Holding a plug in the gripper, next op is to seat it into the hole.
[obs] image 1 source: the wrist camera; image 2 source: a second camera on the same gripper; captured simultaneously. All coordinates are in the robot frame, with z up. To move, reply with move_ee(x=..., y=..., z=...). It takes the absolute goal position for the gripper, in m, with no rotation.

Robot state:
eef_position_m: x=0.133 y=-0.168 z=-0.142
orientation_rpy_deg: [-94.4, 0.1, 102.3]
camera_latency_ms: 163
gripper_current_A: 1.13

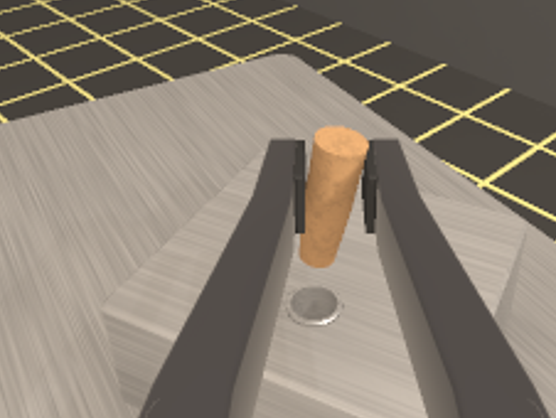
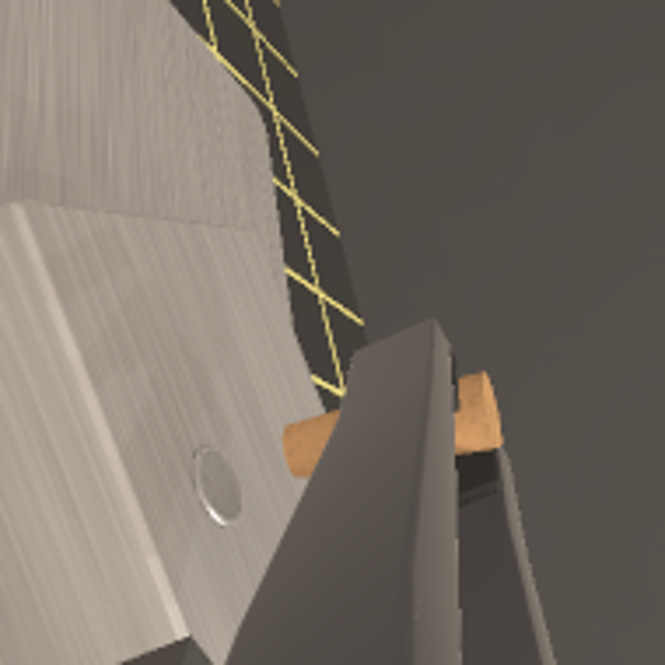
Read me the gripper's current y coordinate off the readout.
-0.168
